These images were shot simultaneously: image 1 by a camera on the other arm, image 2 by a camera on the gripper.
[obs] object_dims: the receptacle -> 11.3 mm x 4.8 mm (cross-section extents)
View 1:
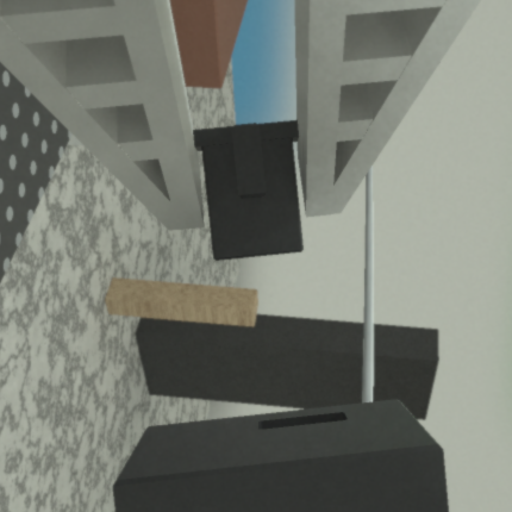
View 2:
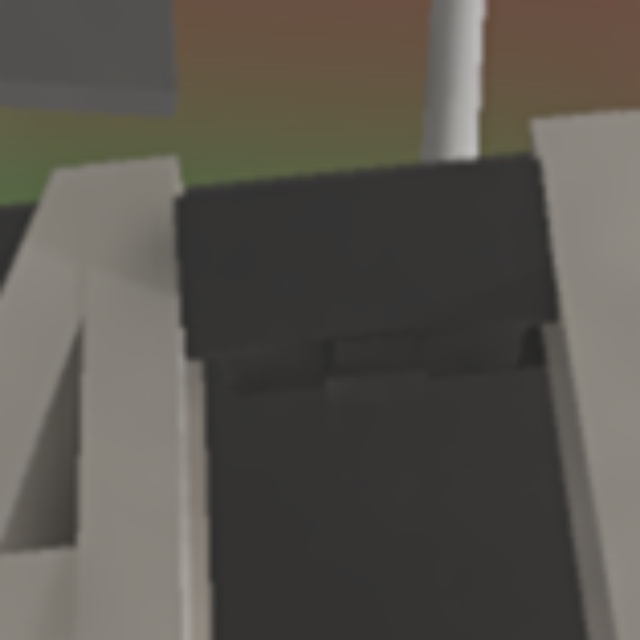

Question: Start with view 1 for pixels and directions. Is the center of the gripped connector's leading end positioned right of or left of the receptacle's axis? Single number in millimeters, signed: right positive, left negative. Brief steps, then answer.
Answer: Leading end at (258, 256), receptacle at (302, 420)
Gap along the axis ≈ 21.6 mm
Pushed straight in, it lands at (276, 428)
Its miss has a component of 26.3 px left
Scale that way ≈ 7.9 px/mm
Offset = 26.3 / 7.9 = 3.3 mm
Final answer: -3.3
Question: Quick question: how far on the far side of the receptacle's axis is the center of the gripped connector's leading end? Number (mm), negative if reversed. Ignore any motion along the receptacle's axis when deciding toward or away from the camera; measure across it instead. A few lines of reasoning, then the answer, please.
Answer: Leading end at (258, 256), receptacle at (302, 420)
Gap along the axis ≈ 21.6 mm
Pushed straight in, it lands at (276, 428)
Its miss has a component of 4.6 px closer to the camera
Scale that way ≈ 1.83 px/mm
Offset = 4.6 / 1.83 = 2.5 mm
Final answer: -2.5
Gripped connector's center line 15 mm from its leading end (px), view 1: (246, 133)
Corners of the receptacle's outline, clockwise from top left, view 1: (258, 421), (343, 411), (348, 420), (258, 429)
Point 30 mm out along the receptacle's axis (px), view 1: (278, 186)
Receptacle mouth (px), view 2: (444, 319)
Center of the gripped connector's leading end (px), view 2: (370, 319)
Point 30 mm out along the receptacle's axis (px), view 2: (454, 205)
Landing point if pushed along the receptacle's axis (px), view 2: (376, 384)
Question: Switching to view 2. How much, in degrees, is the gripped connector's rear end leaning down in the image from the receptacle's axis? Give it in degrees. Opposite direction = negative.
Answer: 0
